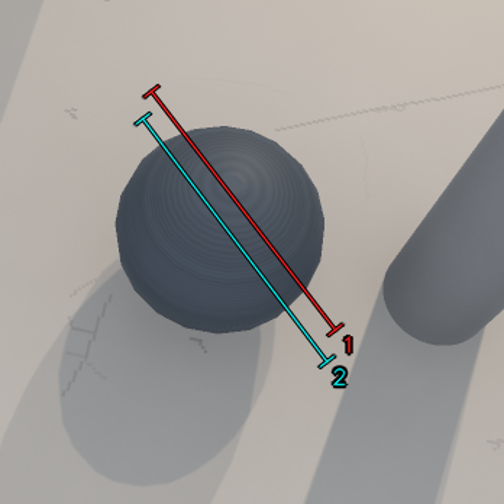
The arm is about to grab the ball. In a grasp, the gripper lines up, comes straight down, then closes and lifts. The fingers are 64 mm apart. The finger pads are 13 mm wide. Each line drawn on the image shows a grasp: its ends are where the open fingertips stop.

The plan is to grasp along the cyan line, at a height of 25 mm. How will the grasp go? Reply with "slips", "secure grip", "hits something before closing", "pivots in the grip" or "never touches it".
secure grip
